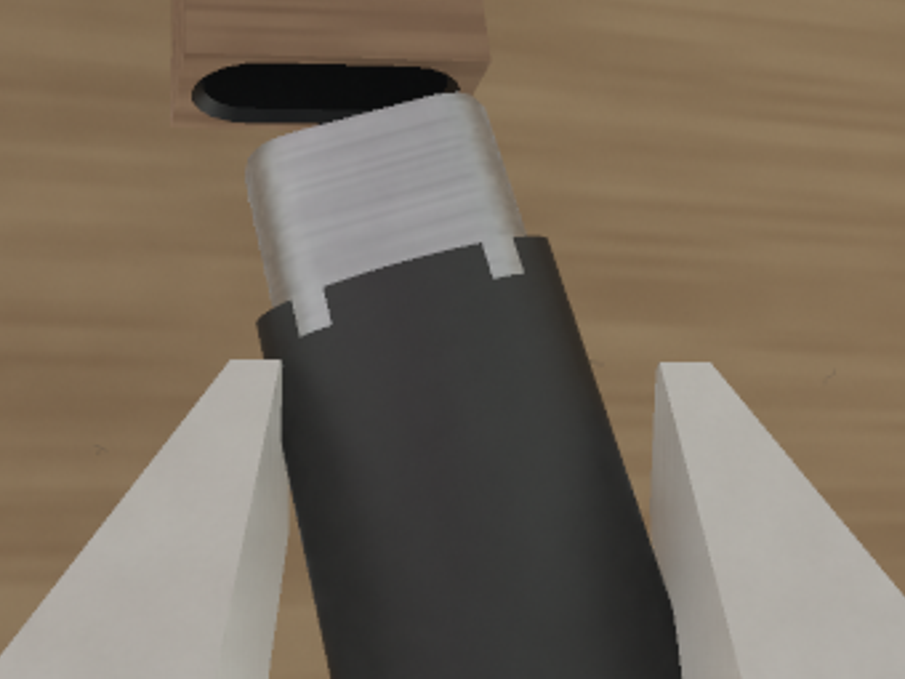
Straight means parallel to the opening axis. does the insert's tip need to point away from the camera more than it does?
yes
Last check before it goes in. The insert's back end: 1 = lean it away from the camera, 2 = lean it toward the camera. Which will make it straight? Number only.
2
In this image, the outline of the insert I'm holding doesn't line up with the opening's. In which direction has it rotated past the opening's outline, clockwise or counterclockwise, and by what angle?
Counterclockwise, 15°.
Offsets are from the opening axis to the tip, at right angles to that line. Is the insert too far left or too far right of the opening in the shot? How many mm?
Right, 2.9 mm
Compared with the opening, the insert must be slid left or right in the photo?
Left
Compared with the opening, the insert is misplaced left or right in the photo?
Right
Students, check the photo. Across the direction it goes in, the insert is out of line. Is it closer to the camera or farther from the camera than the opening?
Closer
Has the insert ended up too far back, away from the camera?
No
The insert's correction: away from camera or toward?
Away from the camera.
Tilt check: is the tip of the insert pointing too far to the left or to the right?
left
